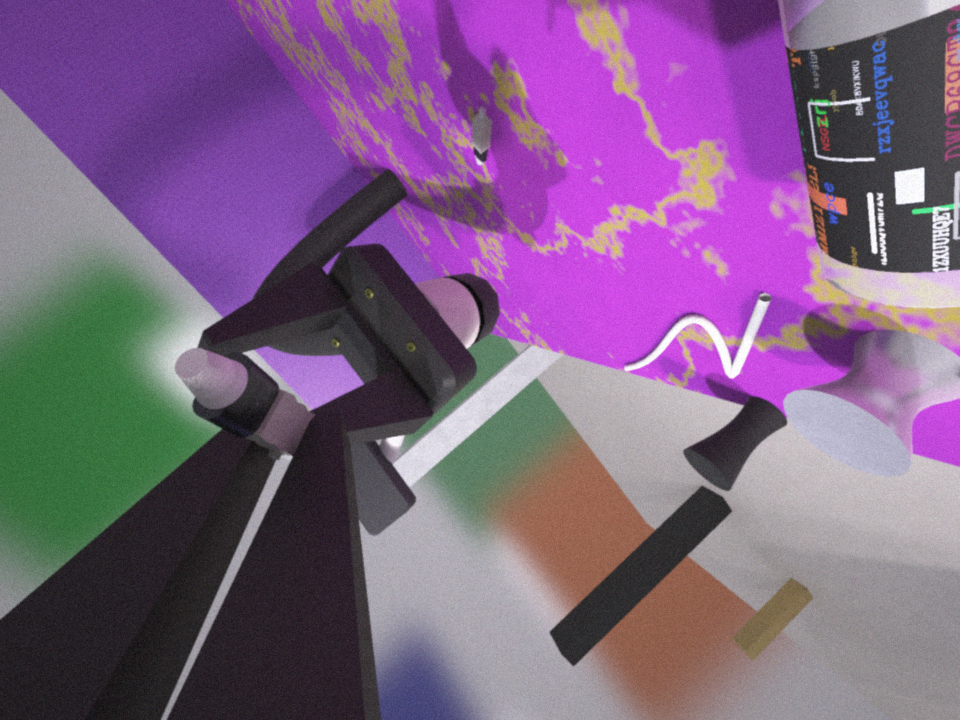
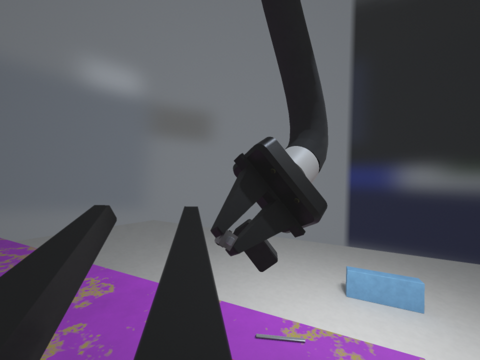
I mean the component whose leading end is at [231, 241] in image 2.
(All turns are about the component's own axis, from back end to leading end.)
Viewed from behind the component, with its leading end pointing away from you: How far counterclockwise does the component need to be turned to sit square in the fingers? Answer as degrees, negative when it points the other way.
17

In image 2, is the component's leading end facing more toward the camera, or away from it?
Toward
